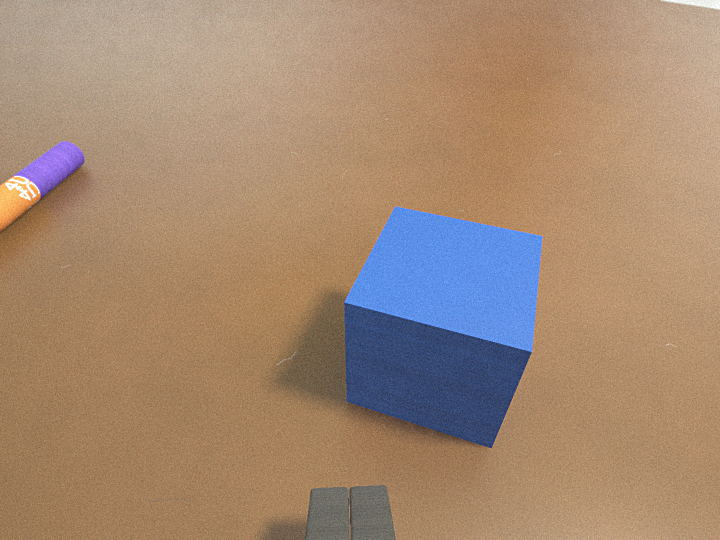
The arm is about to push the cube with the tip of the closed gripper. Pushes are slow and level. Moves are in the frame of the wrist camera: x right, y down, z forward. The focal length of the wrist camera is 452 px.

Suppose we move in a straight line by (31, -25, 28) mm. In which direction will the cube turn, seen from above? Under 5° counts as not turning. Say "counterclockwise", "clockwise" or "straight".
counterclockwise

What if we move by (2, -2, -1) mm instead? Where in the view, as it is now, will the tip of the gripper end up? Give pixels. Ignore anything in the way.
(356, 493)

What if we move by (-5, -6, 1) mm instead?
(328, 471)

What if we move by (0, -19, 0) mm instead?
(350, 423)

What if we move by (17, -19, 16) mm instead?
(410, 403)

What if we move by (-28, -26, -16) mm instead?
(215, 414)

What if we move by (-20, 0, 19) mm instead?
(280, 465)
